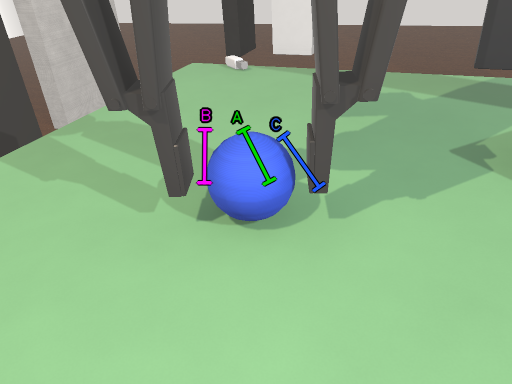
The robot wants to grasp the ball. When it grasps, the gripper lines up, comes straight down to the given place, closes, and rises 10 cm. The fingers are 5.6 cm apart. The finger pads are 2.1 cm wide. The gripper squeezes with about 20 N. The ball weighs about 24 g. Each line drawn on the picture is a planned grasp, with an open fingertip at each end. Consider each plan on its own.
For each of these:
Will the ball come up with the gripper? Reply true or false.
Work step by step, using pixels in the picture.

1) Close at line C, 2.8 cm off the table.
Open fingertips: (283, 136) and (319, 186)
Way in: clear.
The fingers overlap it by 1.0 cm from their tips.
They meet a corner or a slope.
That's too steep for friction to hold.
Answer: false

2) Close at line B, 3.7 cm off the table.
Open fingertips: (204, 129) and (204, 182)
Way in: clear.
The fingers overlap it by 0.3 cm from their tips.
They meet a corner or a slope.
That's too steep for friction to hold.
Answer: false
